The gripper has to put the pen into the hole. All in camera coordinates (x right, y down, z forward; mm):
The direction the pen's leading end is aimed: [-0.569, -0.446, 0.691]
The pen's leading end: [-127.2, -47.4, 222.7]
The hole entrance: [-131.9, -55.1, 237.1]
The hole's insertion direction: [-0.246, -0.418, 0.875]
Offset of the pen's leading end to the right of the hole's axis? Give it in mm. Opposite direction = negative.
0.6
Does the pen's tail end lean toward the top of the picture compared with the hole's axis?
No
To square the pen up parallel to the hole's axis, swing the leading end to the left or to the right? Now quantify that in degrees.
21° right
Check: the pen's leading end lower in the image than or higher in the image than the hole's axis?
Lower
